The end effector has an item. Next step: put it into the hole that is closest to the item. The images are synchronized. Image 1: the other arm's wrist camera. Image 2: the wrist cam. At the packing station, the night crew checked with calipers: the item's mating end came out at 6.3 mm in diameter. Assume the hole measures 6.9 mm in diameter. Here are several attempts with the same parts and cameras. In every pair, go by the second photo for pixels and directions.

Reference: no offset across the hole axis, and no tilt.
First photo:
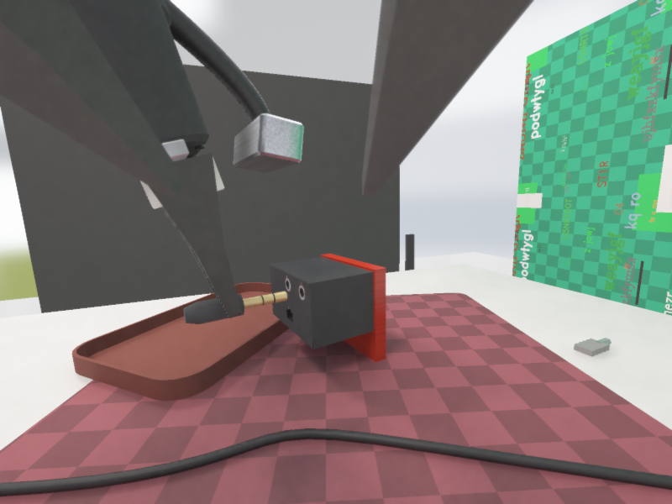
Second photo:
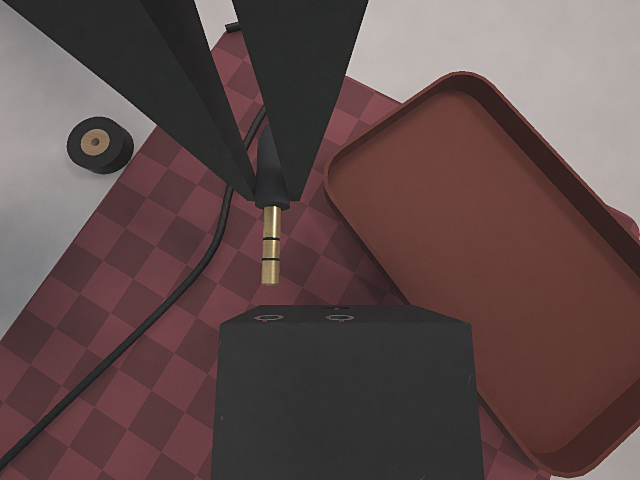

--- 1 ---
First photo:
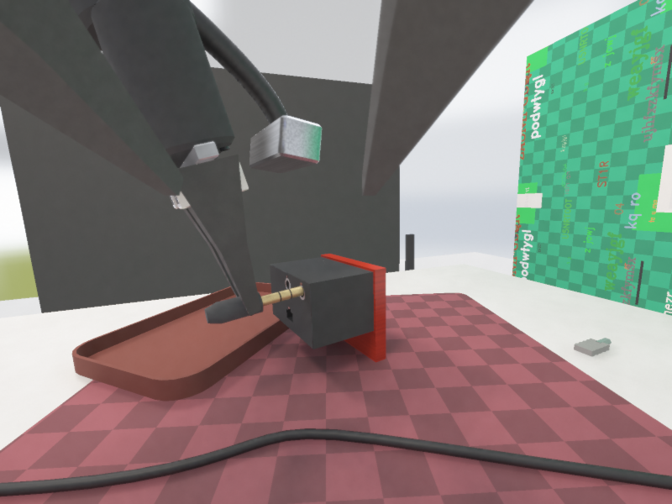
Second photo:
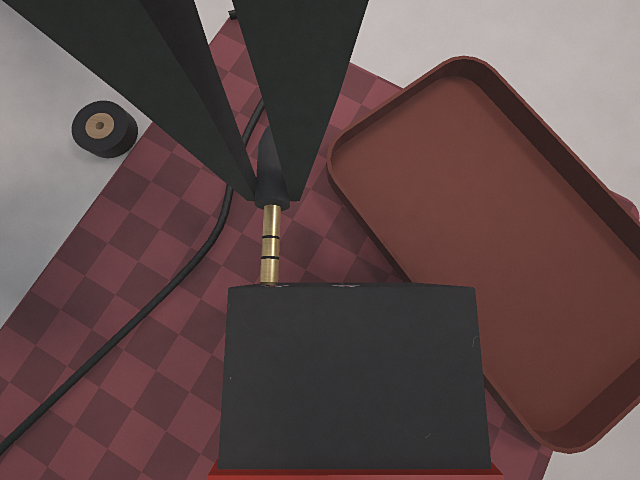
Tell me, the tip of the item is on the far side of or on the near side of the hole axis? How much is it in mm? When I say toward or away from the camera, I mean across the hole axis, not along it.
Near side, 1.6 mm
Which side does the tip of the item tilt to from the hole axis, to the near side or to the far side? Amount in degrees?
Near side, 3.9°
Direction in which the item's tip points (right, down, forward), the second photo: [0.00, 0.98, -0.21]

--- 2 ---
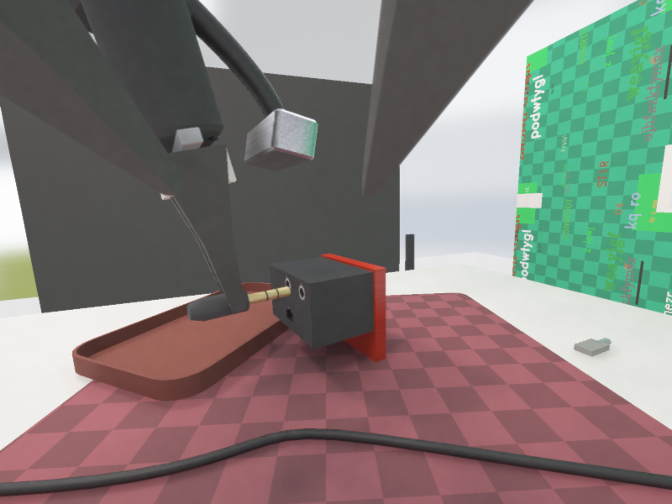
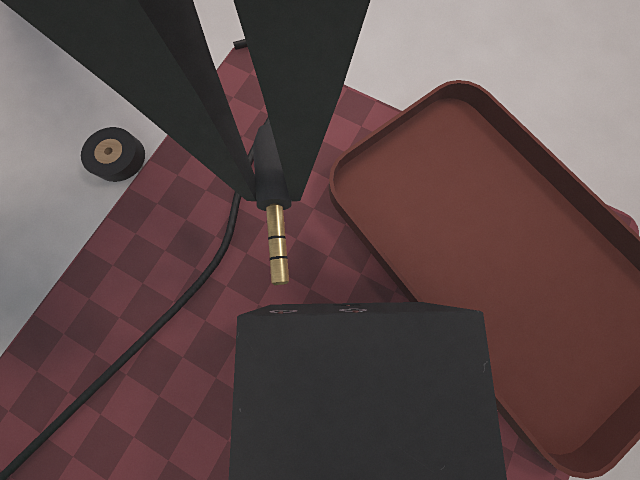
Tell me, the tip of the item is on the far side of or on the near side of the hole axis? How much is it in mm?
Near side, 3.0 mm
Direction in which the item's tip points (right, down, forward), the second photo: [0.11, 0.98, -0.18]

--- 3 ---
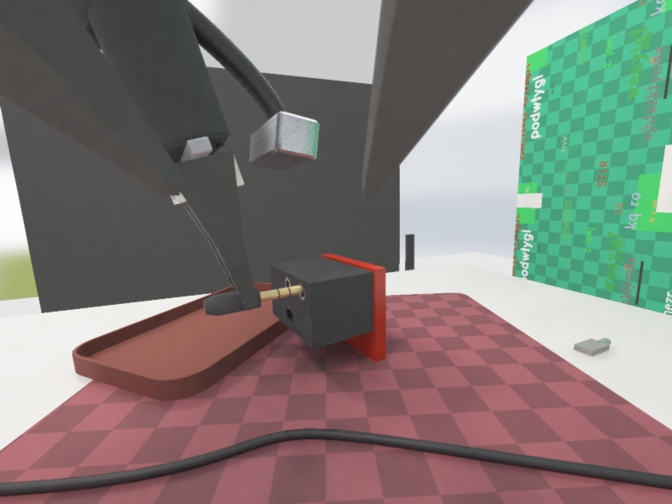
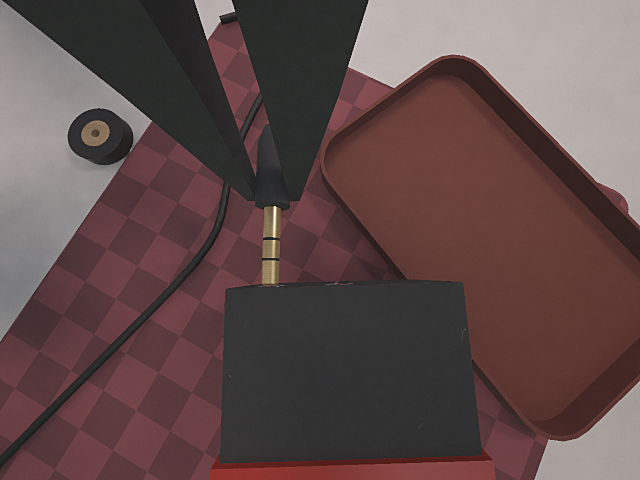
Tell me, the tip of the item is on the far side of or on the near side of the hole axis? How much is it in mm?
Near side, 2.2 mm
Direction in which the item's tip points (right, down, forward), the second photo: [0.00, 0.99, -0.14]
